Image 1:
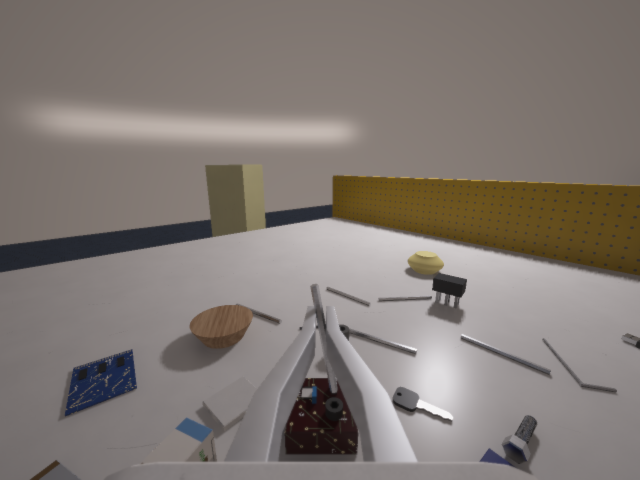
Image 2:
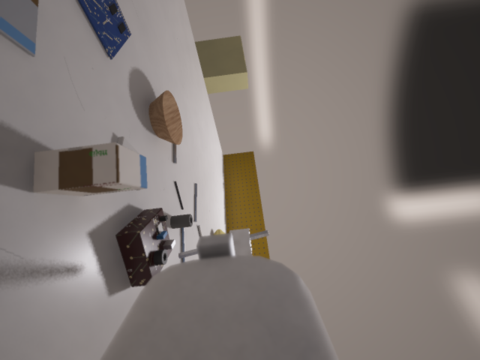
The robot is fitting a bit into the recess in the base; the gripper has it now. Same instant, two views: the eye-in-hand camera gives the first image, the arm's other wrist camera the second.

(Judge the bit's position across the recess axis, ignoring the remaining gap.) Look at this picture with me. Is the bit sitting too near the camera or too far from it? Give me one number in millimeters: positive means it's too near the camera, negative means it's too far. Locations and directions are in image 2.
+1.3 mm
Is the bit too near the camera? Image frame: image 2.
Yes
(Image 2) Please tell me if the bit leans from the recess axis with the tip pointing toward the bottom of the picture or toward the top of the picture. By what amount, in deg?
Down, 8°
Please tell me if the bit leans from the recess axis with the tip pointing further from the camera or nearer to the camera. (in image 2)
Further
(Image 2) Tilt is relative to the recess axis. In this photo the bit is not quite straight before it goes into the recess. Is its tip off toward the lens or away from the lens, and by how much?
Away from the lens, 5°
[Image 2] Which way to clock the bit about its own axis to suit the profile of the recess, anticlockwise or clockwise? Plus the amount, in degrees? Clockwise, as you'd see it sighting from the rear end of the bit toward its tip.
Unclear from this view: probably between 17° clockwise and 19° anticlockwise. A closer look or another angle would help.
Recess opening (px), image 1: x=334, y=404
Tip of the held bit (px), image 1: x=334, y=390
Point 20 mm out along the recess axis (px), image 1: x=334, y=380
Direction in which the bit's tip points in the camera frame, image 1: [0.16, 0.95, 0.26]
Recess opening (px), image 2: x=164, y=256
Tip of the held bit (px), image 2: x=179, y=255
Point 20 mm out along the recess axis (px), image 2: x=187, y=254
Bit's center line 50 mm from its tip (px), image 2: x=235, y=241
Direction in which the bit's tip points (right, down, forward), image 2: [-0.96, 0.27, 0.08]
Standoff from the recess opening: 13.0 mm
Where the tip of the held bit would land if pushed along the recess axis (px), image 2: x=164, y=257
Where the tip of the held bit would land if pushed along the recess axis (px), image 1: x=333, y=406
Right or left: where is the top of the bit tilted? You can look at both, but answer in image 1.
left
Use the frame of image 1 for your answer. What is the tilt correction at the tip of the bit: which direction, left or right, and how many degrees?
Left, 9°
